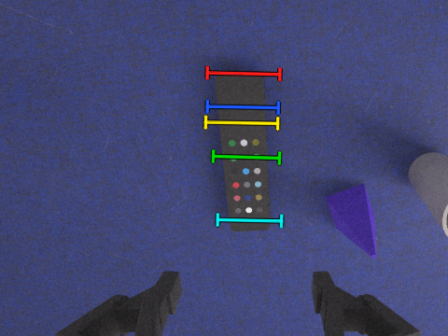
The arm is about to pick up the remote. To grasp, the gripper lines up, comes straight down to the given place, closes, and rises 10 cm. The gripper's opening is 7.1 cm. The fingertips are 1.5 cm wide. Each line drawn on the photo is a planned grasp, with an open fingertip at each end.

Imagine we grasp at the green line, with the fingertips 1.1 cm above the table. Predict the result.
It's held firmly, and lifts cleanly.
